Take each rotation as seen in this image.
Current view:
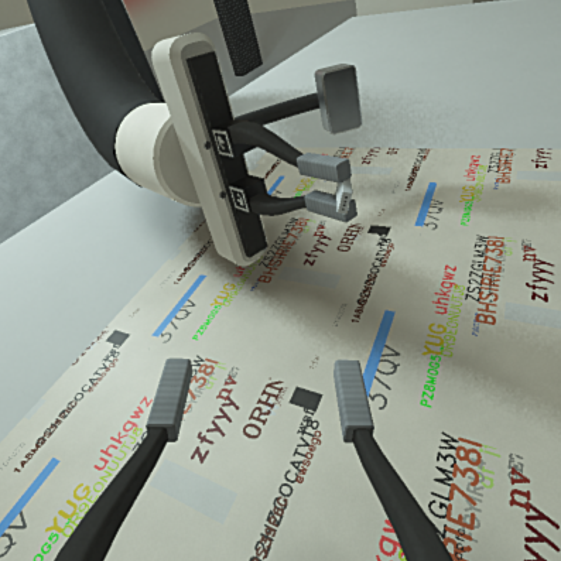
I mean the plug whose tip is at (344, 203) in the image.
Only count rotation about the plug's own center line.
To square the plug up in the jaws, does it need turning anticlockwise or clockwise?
anticlockwise

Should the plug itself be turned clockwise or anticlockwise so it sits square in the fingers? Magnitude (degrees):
anticlockwise, 21 degrees
